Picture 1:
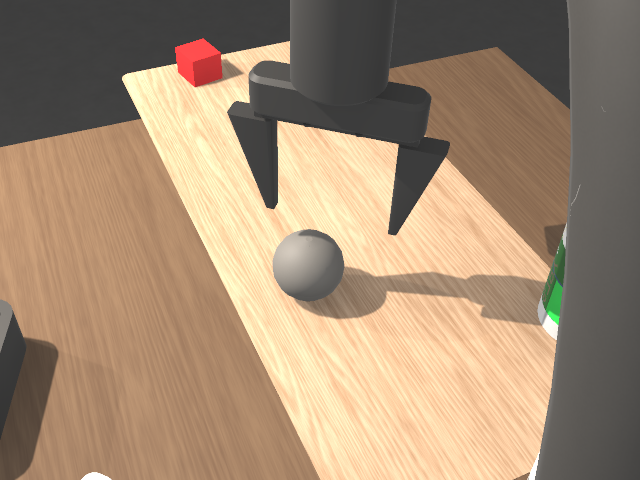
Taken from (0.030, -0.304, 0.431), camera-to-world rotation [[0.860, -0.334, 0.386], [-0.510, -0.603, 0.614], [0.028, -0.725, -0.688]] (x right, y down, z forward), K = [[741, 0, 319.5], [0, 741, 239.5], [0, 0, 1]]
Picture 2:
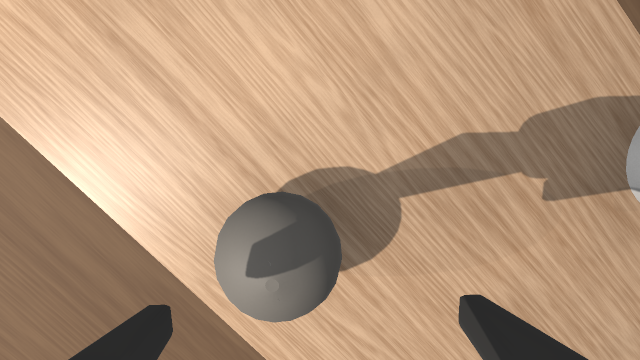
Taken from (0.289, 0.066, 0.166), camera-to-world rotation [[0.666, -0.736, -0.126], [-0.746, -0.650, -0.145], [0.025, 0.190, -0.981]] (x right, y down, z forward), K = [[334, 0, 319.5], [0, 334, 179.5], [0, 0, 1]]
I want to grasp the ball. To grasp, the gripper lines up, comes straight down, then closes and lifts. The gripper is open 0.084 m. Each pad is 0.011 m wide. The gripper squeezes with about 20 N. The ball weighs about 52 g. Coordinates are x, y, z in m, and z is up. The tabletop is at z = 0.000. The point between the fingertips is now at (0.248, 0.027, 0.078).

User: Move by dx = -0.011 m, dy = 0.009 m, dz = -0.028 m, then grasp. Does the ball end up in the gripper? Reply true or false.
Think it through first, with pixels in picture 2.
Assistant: Open fingertips: (166, 279) and (390, 272)
Their height above the table: 0.049 m
Way in: clear.
The fingers overlap it by 0.005 m from their tips.
They meet a corner or a slope.
That's too steep for friction to hold.
Answer: false

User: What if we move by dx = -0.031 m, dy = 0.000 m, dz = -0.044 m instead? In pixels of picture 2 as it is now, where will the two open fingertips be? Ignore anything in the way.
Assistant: (169, 307) and (363, 301)

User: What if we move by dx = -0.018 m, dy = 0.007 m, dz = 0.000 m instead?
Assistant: (115, 346) and (400, 336)
